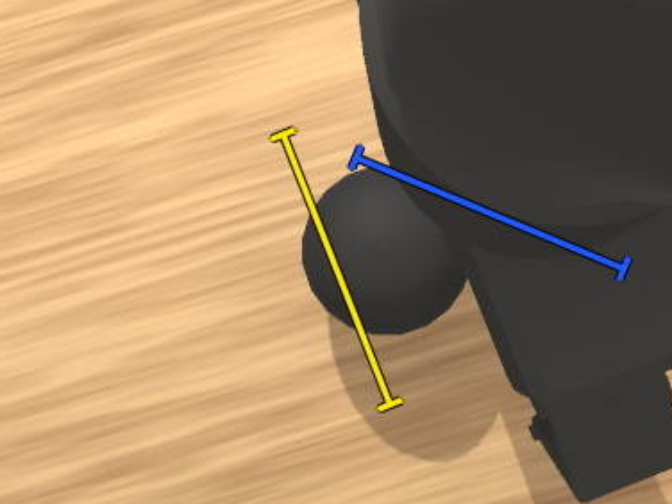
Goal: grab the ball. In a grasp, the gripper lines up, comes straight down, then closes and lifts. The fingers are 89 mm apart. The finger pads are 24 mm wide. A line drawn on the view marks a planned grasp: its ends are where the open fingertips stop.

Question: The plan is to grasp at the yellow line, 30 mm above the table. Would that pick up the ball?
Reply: Yes.
